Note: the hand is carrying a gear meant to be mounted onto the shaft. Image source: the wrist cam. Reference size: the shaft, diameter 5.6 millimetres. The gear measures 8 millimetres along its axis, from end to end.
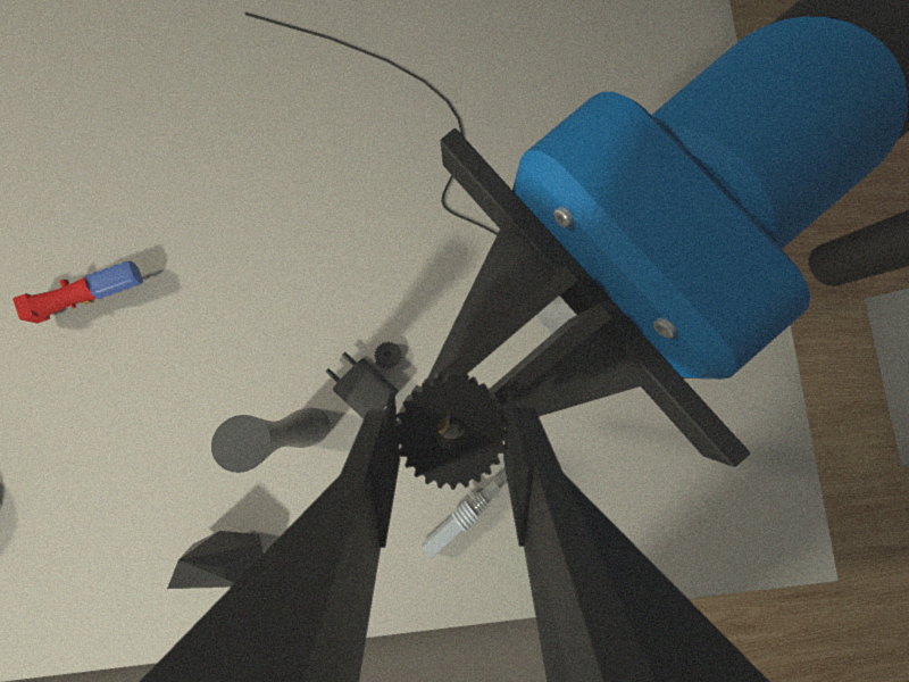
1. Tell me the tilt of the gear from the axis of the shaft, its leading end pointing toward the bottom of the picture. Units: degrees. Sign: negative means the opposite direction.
-7.8
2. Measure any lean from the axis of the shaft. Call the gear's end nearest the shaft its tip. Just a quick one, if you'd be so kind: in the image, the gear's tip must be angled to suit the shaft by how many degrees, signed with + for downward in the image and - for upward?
+7.8°
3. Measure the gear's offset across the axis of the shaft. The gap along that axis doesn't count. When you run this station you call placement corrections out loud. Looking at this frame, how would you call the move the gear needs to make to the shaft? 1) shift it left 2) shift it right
1
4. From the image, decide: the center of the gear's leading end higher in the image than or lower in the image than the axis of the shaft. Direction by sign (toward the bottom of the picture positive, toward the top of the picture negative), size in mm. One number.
-0.1
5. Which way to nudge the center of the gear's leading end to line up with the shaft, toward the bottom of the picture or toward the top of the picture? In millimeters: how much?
down, 0.1 mm
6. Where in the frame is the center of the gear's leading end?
[451, 423]
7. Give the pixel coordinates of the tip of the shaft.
[437, 422]
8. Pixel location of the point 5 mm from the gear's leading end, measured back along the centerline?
[451, 429]
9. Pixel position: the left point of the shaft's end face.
[428, 422]
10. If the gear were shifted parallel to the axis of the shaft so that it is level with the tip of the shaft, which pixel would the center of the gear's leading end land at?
[451, 422]
